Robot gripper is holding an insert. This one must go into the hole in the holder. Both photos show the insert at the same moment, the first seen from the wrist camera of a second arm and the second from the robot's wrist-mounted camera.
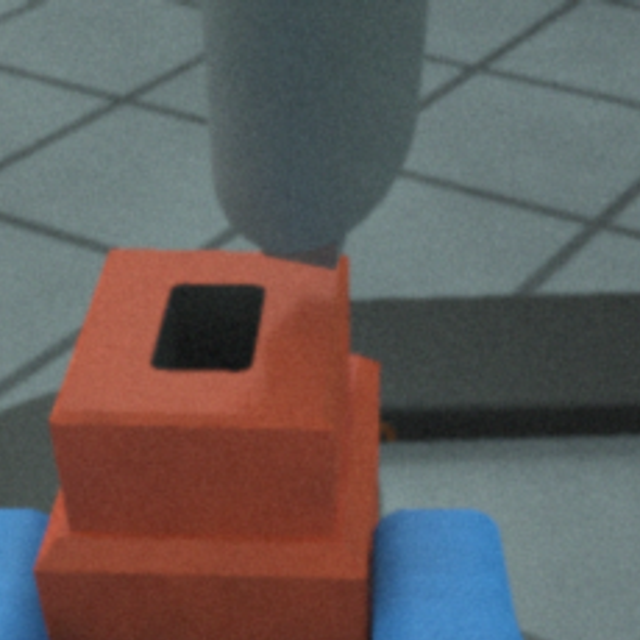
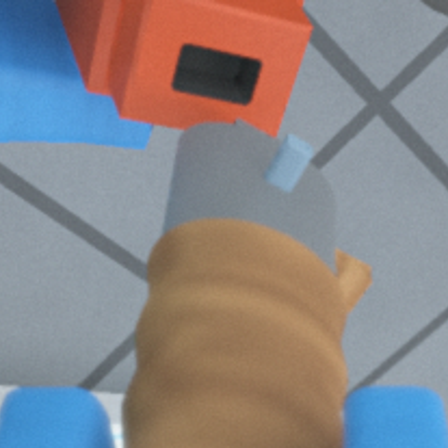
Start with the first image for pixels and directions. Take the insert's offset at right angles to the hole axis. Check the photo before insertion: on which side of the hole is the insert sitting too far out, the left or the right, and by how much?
The right, 5.1 mm

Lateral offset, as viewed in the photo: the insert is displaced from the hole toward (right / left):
Right

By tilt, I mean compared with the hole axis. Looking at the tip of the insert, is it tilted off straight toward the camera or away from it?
Away

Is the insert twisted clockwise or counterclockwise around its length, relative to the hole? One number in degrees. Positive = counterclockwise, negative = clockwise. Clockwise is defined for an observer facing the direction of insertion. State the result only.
-9

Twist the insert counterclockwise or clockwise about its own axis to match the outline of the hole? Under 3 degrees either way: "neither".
Counterclockwise

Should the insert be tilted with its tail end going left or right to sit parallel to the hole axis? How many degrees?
Left, 1 degree

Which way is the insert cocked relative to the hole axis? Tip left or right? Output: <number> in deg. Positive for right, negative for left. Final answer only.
-1

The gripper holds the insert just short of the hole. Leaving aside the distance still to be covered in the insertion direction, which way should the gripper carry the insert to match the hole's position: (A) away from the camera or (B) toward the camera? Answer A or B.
B

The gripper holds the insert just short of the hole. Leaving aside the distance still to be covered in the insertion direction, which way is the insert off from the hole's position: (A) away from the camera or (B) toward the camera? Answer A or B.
A
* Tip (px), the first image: (315, 212)
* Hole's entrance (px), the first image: (210, 325)
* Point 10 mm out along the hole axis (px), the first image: (190, 98)
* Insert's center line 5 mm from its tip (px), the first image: (317, 121)
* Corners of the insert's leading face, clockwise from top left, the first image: (294, 153), (368, 168), (336, 273), (259, 258)
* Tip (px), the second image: (261, 149)
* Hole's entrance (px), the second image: (217, 75)
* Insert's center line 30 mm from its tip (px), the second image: (244, 358)
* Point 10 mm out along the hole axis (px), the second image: (246, 136)
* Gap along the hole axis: 3.1 mm
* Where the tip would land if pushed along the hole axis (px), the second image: (252, 131)
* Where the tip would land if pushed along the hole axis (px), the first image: (316, 275)

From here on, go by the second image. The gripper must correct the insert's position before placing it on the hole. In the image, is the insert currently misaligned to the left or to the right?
To the right
